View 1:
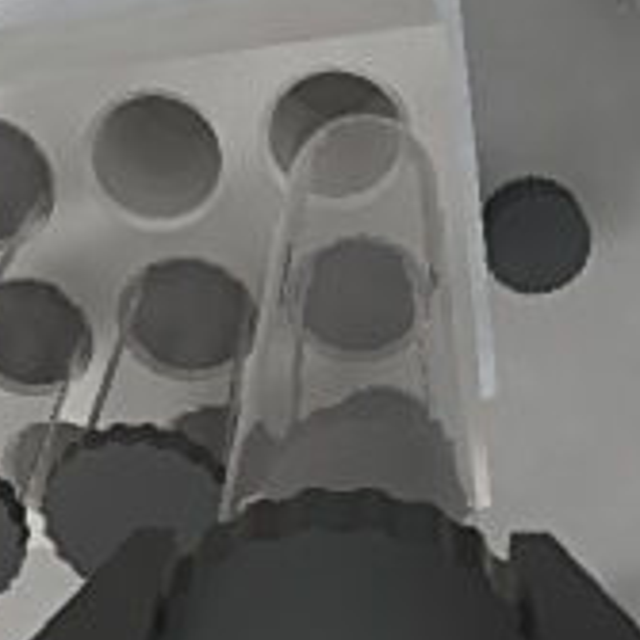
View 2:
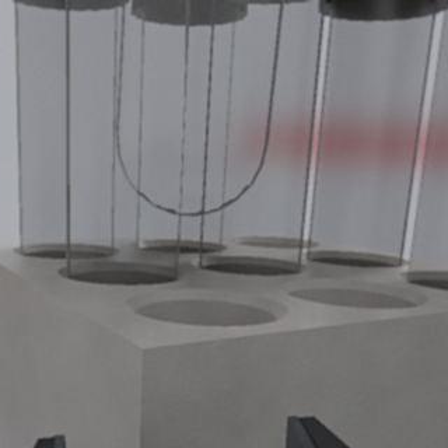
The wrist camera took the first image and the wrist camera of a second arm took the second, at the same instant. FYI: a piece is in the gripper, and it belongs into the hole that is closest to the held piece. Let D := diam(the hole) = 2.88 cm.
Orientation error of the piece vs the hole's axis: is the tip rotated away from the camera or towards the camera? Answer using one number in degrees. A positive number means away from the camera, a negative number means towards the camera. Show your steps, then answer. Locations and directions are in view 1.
If it were straight, the piece would be seen about 20° from end-on
It's seen about 20° from end-on
Its tail end leans 20 - 20 = 0°
Answer: 0

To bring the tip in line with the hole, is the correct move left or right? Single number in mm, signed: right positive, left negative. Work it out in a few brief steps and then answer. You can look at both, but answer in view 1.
Tip at (364, 164), hole at (335, 138)
Gap along the axis ≈ 18.2 mm
Pushed straight in, it lands at (362, 135)
Its miss has a component of 26.9 px right
Scale that way ≈ 4.72 px/mm
Offset = 26.9 / 4.72 = 5.7 mm
Answer: -5.7

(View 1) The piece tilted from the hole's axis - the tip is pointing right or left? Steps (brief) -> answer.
Tip at (364, 164)
50 mm back along its center line: (359, 273)
If it were straight, that would be at (371, 274)
The difference has a component of 11.6 px left
At about 6.37 px/mm, that's 11.6 / 6.37 = 1.8 mm
Its tail end leans asin(1.8 / 50) = 2° that way, so its tip points right
Answer: right

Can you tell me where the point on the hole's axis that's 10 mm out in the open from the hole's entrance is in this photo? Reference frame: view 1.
(335, 154)

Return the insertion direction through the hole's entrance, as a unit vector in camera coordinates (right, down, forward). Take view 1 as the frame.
[0.02, -0.36, 0.93]

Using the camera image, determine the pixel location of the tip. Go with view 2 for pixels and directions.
(185, 214)

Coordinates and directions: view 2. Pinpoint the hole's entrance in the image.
(206, 305)

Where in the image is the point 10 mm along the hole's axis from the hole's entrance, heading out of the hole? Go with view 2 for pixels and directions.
(209, 256)

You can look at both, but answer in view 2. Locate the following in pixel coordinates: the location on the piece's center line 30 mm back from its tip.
(199, 44)

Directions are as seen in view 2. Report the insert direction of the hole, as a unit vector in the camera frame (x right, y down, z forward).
[-0.03, 0.96, 0.27]

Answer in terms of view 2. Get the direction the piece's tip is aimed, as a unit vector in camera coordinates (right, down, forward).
[-0.06, 0.96, 0.26]

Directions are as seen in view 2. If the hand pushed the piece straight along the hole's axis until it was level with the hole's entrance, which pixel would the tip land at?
(181, 307)

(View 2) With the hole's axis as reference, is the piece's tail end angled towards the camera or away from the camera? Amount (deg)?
away, 1 degree
